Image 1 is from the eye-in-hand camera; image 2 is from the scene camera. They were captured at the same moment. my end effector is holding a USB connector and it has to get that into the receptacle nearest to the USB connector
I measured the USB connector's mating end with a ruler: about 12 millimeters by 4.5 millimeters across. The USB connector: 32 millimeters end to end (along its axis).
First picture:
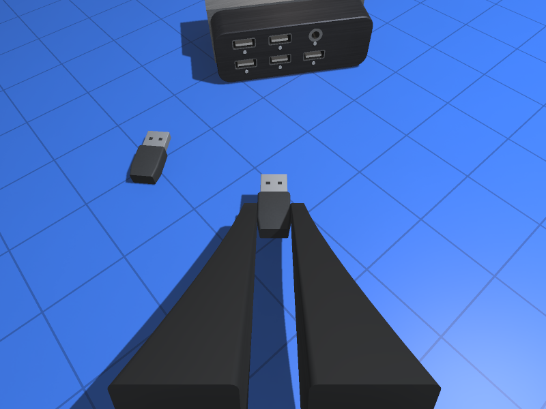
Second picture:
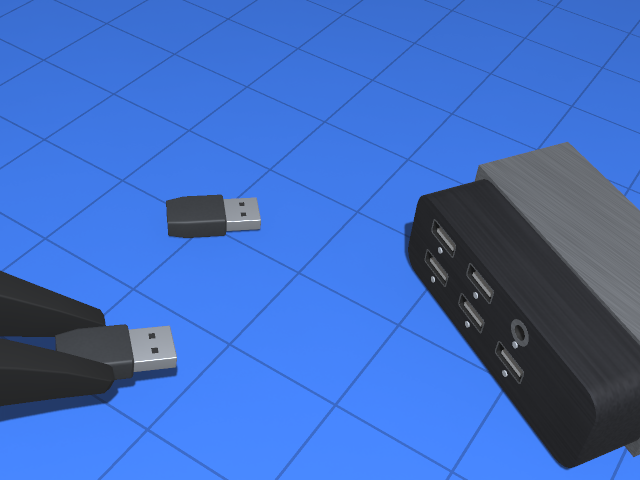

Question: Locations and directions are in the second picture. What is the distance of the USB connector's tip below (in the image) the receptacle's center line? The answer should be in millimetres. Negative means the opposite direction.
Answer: -0.6

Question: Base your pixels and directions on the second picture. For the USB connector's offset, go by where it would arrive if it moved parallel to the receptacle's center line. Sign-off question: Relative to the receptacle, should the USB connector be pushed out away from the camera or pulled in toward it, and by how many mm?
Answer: Out away from the camera, 3.2 mm

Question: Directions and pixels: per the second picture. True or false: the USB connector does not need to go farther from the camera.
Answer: False
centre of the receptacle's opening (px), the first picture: [245, 63]
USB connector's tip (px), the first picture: [273, 177]
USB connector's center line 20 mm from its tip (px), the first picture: [273, 211]
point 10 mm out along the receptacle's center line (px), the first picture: [248, 74]
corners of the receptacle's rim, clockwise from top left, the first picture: [235, 61], [255, 59], [256, 66], [236, 68]
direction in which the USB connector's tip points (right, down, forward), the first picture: [0.00, -0.78, 0.63]
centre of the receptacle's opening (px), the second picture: [436, 268]
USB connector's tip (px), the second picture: [173, 346]
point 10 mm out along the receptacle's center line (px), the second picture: [409, 276]
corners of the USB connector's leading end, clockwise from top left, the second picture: [170, 324], [177, 357], [176, 367], [169, 335]
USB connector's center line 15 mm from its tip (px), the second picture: [119, 351]
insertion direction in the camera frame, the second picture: [0.90, -0.25, 0.37]
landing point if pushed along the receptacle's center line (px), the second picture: [440, 264]
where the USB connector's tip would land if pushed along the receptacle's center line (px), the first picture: [248, 59]

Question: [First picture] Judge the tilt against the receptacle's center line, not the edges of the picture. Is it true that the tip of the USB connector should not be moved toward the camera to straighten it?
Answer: No

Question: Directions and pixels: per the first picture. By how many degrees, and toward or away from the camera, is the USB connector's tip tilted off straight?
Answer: 6.4 degrees, away from the camera.
